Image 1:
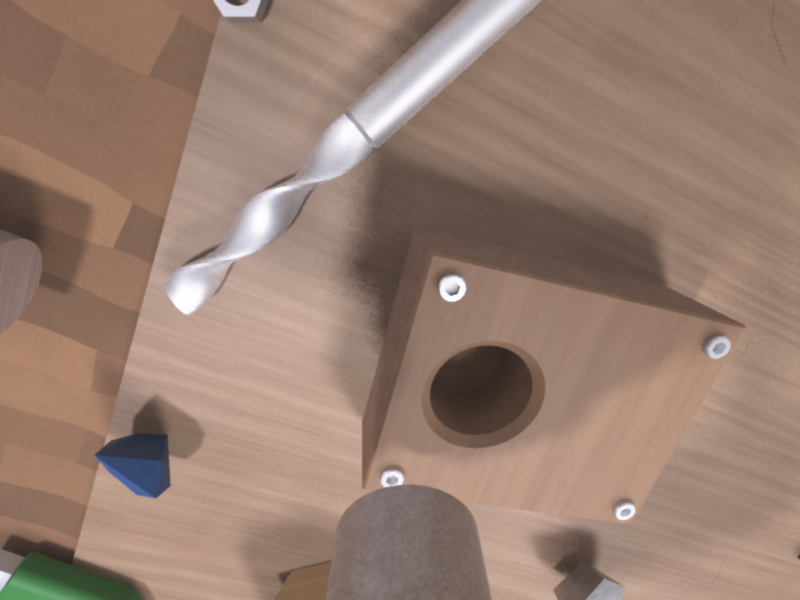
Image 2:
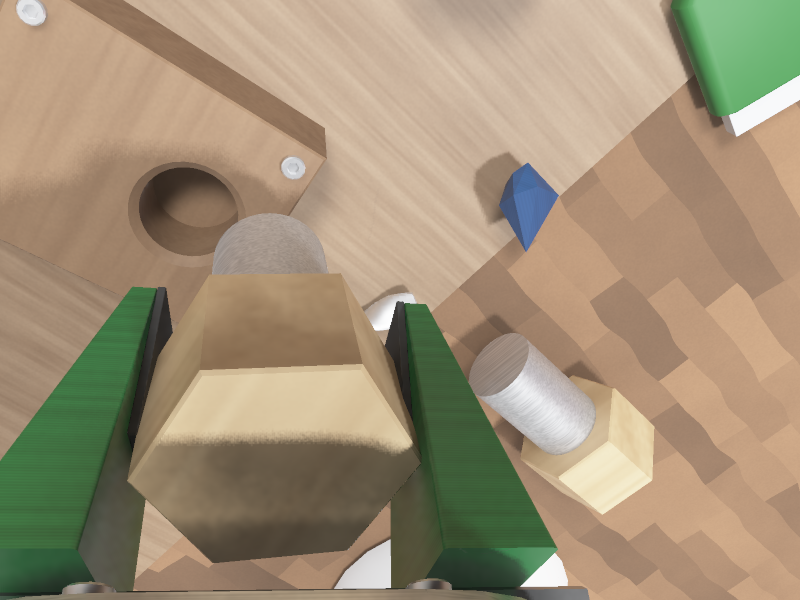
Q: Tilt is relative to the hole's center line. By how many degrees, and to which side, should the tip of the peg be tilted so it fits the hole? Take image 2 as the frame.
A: 4° to the right
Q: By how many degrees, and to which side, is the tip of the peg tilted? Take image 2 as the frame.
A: 4° to the left
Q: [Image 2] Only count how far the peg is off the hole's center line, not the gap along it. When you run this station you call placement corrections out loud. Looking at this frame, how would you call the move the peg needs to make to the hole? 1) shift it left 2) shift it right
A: 1
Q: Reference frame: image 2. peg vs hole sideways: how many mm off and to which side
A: 19.1 mm, right
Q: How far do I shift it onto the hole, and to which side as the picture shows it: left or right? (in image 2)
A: 19.1 mm to the left
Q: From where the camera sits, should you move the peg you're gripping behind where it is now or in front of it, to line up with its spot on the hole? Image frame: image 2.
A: Behind
